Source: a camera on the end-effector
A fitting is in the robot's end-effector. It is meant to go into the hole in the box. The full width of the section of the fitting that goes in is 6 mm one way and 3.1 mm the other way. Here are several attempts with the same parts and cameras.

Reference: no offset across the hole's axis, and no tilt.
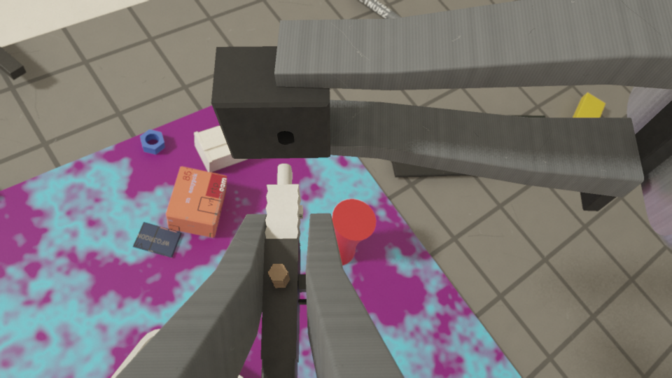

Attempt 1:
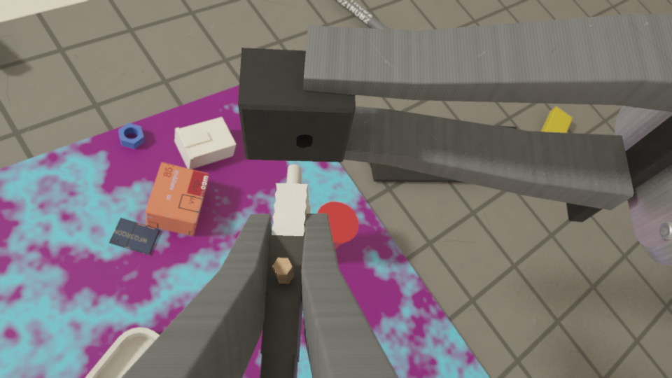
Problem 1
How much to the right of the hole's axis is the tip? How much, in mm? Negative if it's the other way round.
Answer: -2
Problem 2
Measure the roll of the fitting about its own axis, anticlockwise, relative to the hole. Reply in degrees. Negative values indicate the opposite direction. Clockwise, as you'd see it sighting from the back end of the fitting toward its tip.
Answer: 5.1
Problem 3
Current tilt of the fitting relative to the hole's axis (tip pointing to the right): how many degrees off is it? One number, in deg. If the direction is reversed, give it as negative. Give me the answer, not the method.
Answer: 3.0
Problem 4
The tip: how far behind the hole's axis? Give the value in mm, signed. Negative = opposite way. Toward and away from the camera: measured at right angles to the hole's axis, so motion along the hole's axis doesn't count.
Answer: 0
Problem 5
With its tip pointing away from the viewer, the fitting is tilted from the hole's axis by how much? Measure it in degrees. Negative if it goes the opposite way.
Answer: 4.0
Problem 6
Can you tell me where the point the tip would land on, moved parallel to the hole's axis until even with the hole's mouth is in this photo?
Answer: [295, 141]

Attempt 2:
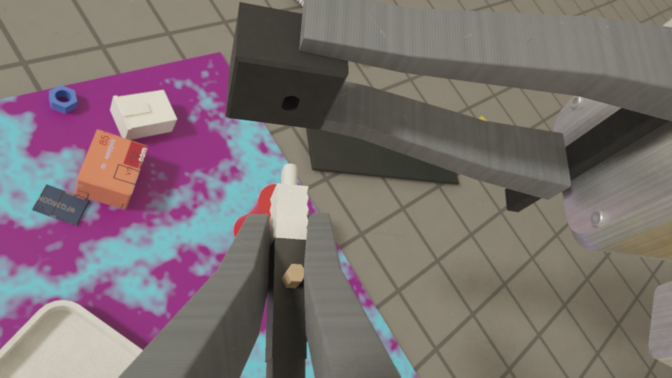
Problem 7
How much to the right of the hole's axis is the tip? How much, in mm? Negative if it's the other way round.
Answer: 0
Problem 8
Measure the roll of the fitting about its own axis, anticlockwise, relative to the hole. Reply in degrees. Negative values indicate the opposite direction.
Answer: 0.0
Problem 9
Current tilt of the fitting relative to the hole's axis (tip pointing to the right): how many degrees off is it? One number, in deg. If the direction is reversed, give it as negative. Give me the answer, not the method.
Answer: 0.0
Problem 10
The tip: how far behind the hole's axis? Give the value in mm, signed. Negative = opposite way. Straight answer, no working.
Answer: 0
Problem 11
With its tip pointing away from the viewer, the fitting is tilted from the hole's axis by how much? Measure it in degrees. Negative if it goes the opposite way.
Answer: 0.0
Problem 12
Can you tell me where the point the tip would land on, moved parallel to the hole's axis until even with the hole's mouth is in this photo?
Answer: [290, 104]

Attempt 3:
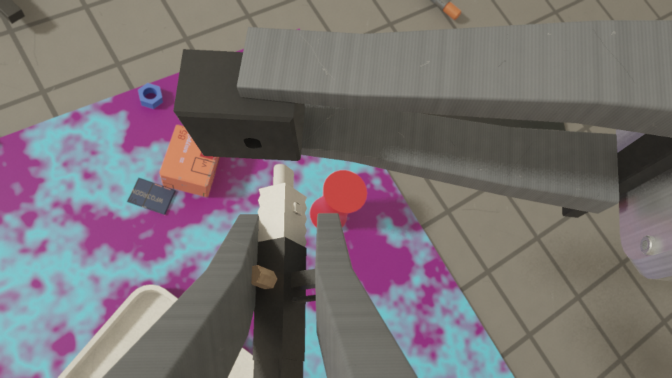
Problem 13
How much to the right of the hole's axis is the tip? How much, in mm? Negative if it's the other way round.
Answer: 8
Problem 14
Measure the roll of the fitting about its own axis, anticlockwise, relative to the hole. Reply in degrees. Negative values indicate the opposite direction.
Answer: 27.9
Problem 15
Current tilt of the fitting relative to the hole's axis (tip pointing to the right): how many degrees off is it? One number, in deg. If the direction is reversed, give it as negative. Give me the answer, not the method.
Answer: -3.0
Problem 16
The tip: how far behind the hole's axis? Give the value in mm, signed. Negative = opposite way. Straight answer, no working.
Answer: -2
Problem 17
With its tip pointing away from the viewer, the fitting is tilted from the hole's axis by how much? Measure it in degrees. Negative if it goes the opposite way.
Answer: 7.3
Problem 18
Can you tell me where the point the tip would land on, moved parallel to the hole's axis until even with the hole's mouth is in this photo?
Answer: [286, 144]

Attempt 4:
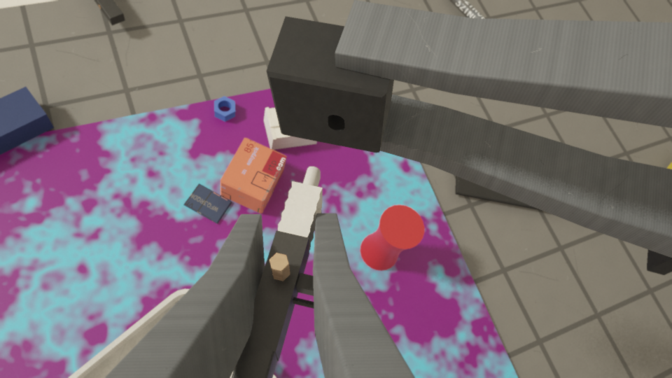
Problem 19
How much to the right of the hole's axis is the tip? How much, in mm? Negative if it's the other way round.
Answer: -2
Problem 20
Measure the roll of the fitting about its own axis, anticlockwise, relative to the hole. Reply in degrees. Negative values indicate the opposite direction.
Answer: -1.7
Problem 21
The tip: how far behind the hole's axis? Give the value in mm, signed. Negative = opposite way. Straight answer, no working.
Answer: 8
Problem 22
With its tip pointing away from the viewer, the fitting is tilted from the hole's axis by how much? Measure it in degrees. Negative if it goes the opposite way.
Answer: 6.4
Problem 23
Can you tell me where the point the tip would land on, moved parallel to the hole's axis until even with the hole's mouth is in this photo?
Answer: [324, 136]

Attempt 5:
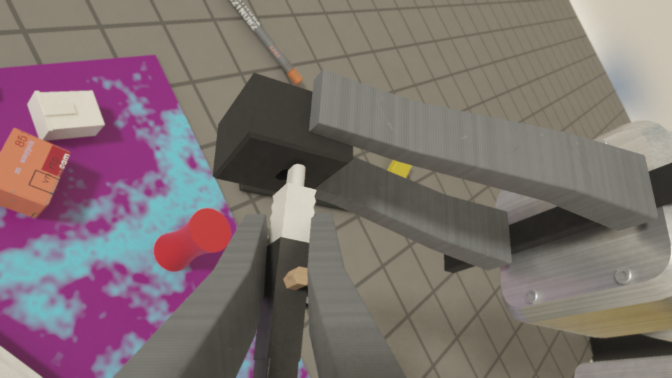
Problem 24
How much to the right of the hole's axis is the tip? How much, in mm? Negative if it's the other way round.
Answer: 3
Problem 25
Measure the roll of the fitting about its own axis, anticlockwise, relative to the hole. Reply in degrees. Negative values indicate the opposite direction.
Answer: 2.8
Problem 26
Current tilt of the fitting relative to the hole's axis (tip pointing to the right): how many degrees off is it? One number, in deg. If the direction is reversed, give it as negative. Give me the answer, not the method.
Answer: 3.4
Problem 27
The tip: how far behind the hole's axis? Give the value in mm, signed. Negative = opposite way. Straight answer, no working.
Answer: -6
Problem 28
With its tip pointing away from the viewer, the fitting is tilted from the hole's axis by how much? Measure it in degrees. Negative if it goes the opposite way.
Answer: -0.7
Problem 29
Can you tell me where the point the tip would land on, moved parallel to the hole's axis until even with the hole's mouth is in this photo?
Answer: [296, 164]

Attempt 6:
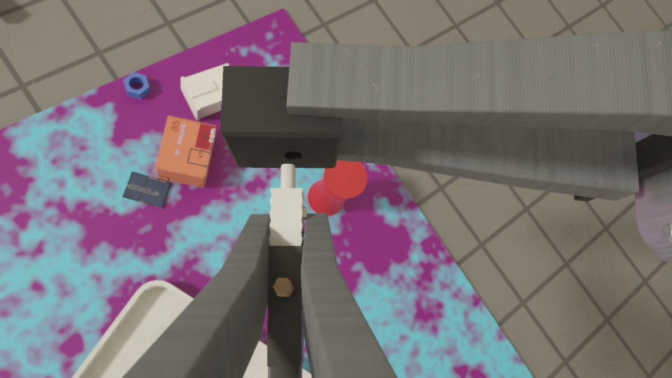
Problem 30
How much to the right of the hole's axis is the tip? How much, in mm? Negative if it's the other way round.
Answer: -1
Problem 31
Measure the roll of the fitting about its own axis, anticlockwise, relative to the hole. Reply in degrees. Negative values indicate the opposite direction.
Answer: 2.5
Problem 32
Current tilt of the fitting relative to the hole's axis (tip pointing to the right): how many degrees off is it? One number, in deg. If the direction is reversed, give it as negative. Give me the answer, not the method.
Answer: 0.0
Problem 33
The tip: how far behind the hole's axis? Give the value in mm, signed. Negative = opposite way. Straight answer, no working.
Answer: -4
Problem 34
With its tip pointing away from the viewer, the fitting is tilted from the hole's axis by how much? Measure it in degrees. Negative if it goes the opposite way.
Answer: 0.0
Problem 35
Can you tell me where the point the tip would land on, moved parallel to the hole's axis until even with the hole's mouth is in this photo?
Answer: [288, 150]

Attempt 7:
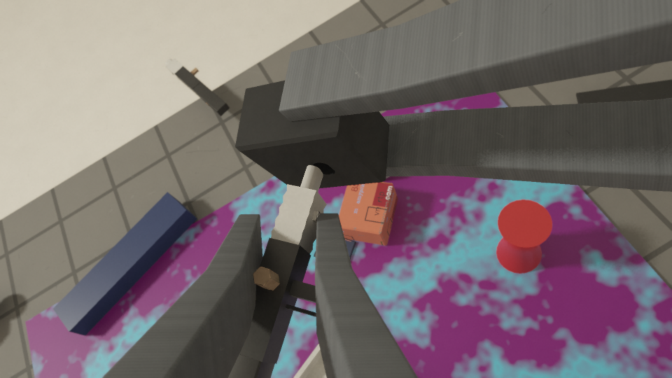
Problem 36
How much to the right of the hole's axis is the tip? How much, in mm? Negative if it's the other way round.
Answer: -2
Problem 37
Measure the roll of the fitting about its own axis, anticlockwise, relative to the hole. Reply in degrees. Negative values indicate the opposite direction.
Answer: -14.0
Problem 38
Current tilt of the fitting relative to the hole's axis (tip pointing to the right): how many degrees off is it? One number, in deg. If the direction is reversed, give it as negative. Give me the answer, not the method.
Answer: 10.6
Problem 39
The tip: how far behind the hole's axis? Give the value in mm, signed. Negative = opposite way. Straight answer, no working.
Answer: 0
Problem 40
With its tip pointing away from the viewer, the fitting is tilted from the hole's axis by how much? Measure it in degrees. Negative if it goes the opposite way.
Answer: -4.9
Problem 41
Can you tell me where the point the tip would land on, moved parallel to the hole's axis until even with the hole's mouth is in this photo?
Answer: [315, 168]
